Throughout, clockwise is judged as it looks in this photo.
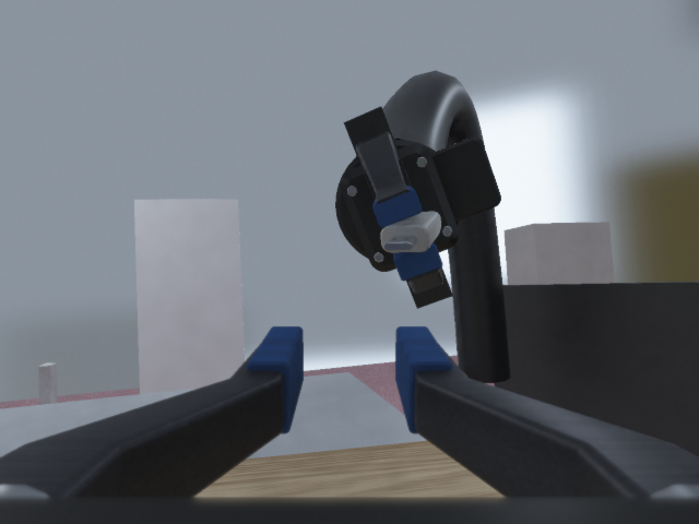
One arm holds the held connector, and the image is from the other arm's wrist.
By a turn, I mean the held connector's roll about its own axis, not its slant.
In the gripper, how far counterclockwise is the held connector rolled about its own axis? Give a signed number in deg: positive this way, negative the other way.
-16

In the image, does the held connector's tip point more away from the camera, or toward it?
Toward
